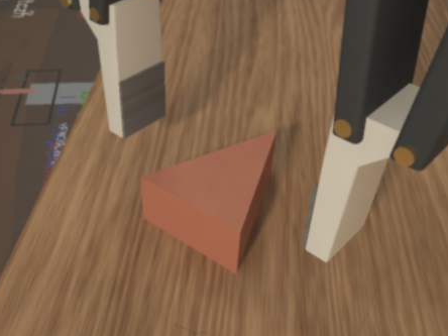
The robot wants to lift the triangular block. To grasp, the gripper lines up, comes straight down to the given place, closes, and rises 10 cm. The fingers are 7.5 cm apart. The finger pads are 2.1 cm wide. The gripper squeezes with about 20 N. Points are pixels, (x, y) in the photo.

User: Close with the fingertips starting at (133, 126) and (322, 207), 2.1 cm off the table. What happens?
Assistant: A finger catches its edge, and pushes it aside.
